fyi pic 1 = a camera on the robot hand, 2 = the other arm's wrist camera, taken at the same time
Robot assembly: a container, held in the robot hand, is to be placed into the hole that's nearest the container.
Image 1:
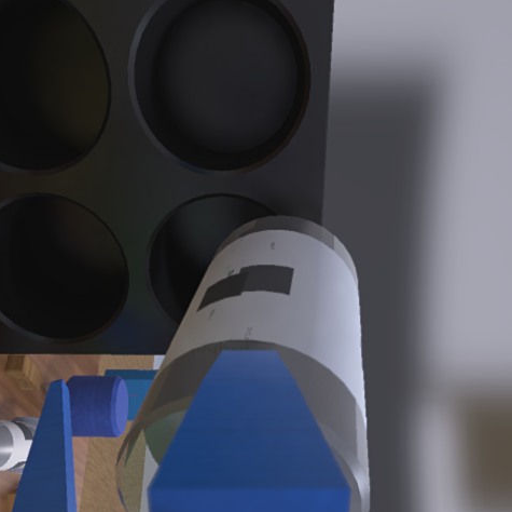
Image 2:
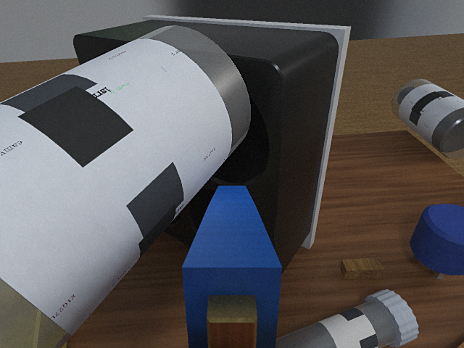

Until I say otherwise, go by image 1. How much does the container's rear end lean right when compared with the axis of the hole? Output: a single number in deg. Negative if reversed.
-6
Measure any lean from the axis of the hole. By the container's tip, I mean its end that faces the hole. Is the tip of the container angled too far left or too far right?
Too far right
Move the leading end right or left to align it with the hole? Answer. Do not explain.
left
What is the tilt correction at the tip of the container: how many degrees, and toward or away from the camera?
6° away from the camera
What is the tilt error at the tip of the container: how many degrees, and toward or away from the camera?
6° toward the camera
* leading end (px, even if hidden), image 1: x=282, y=286
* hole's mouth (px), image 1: x=223, y=274
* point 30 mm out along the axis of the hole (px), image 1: x=218, y=297
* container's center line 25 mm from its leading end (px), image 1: x=277, y=312
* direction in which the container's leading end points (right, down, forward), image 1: [0.14, -0.51, 0.85]
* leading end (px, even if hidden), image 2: x=193, y=95
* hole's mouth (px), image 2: x=213, y=133
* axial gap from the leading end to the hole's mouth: 1.3 cm
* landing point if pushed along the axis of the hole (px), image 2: x=211, y=87
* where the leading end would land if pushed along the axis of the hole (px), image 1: x=281, y=276
